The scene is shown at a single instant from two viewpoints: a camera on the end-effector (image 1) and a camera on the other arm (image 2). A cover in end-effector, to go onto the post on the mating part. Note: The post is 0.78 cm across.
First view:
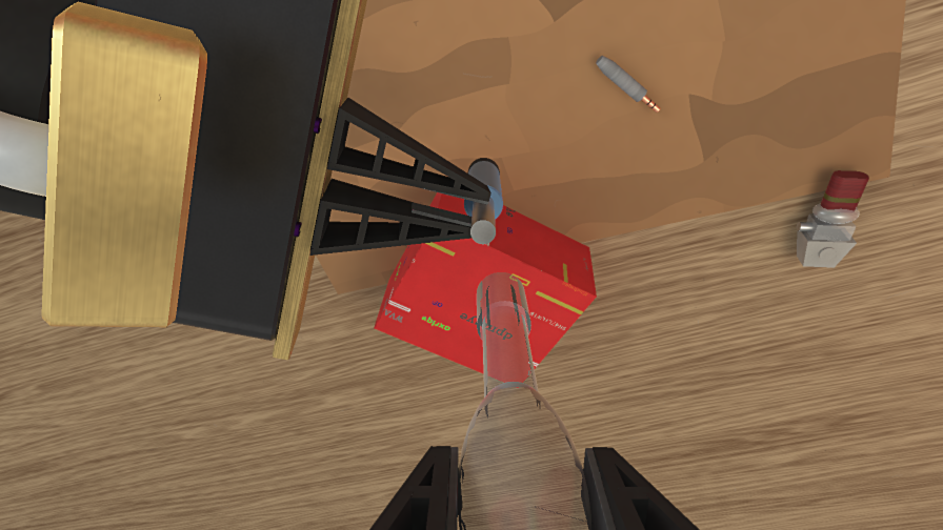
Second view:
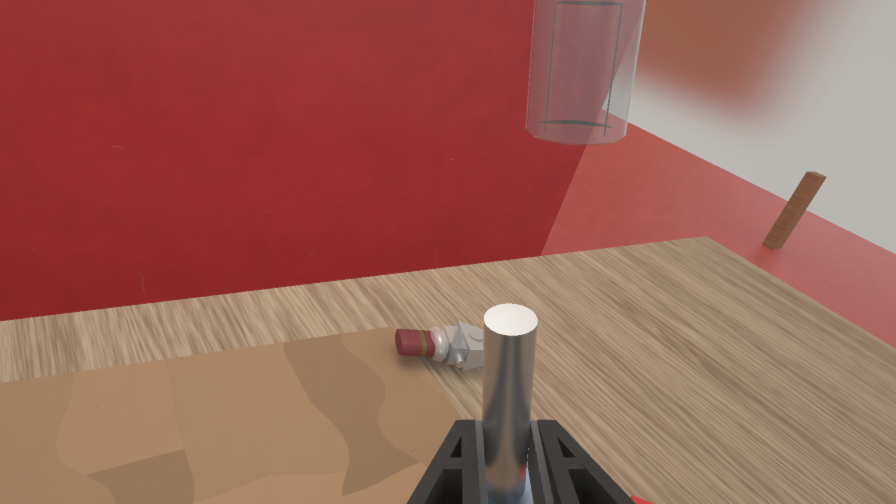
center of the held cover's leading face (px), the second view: (574, 131)
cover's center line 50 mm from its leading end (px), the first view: (511, 399)
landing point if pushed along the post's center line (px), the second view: (559, 290)
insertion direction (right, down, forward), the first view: [0.01, -0.32, 0.95]
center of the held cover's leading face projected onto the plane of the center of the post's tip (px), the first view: (498, 263)
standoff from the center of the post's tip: 26 mm
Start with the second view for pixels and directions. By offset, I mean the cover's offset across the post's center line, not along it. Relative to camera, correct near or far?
Near
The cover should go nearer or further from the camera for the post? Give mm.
Nearer, 9 mm.
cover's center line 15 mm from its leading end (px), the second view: (587, 11)
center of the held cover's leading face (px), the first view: (500, 294)
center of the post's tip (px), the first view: (483, 232)
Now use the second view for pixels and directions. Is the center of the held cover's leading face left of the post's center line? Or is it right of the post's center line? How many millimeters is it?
right, 7 mm
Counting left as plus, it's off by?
-7 mm
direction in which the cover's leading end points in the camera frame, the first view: [-0.01, -0.35, 0.94]
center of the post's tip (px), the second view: (510, 318)
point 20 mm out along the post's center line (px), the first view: (482, 252)
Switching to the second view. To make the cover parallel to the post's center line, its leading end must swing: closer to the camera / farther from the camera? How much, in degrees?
farther, 2°
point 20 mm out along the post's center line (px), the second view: (516, 192)
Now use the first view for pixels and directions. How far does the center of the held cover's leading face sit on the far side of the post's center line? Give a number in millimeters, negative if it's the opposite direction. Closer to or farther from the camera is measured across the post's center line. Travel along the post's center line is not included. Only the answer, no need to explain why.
+10
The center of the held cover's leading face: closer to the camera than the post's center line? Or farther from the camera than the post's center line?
farther
